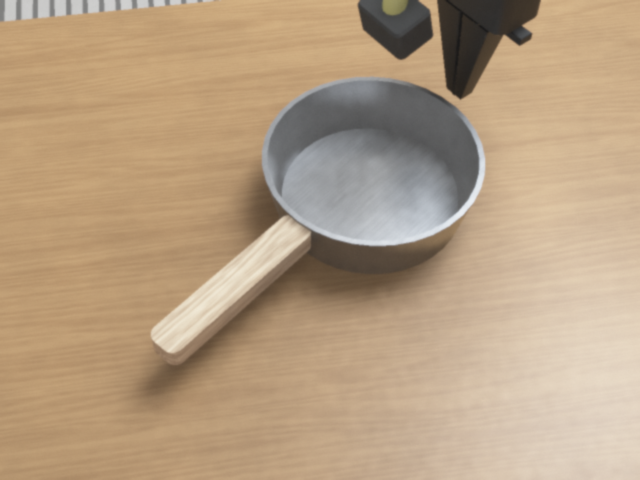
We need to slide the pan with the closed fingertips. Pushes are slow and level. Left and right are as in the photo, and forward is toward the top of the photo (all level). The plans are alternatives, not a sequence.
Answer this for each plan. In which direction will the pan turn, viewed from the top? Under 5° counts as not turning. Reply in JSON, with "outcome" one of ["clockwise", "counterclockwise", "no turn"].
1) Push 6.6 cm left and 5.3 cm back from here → {"outcome": "counterclockwise"}
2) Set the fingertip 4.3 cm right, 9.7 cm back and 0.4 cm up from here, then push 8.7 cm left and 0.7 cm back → {"outcome": "clockwise"}
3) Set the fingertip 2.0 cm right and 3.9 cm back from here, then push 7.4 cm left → {"outcome": "counterclockwise"}
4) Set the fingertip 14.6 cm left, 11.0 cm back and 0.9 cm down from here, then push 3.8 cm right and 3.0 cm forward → {"outcome": "clockwise"}
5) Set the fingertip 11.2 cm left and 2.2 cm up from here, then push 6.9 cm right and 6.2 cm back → {"outcome": "clockwise"}
